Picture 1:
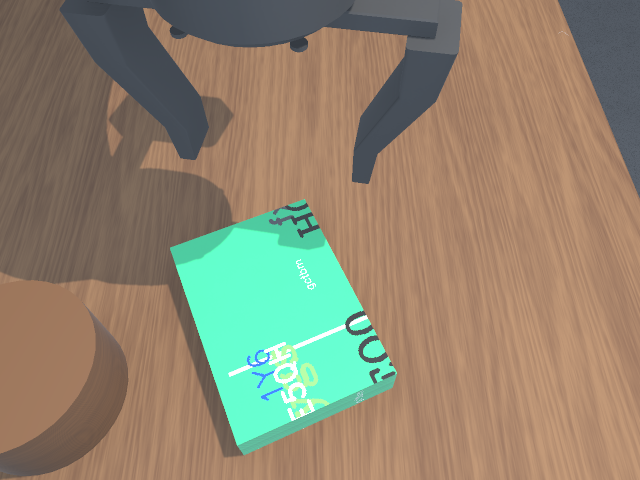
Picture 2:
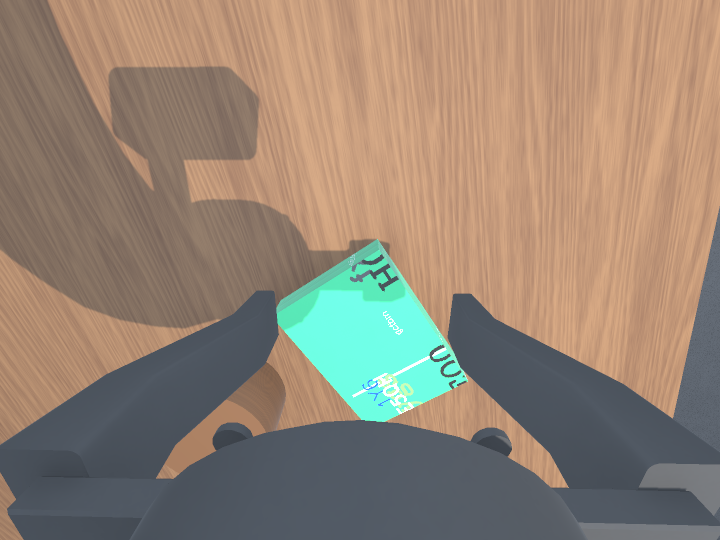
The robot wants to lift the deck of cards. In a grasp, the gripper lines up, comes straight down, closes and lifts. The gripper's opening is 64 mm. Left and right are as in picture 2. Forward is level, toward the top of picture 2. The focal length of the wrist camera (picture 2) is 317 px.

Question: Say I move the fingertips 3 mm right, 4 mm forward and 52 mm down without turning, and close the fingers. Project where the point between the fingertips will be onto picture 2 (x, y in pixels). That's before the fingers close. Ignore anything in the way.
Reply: (369, 258)

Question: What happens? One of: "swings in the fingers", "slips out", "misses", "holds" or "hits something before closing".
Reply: slips out
